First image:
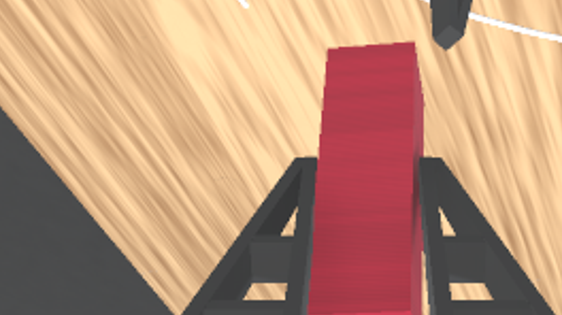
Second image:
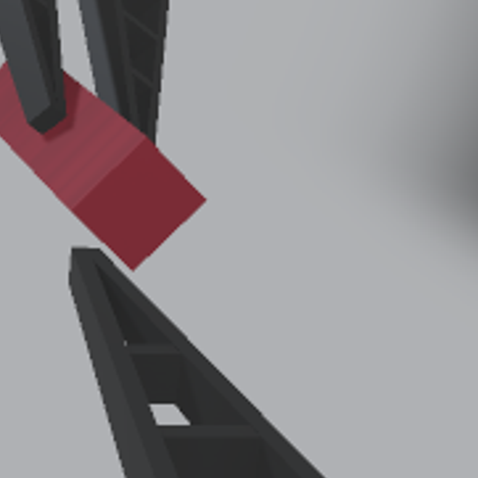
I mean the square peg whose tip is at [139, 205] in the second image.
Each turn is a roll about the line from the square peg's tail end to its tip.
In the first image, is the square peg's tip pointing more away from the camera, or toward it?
away
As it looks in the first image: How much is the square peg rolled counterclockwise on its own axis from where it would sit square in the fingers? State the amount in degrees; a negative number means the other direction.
8
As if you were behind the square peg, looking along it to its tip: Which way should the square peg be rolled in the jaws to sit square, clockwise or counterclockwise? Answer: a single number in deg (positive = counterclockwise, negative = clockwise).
-8
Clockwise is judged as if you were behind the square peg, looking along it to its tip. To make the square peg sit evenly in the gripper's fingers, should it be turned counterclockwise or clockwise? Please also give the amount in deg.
8° clockwise
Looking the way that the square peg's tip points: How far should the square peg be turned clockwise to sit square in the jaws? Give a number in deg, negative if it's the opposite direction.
8
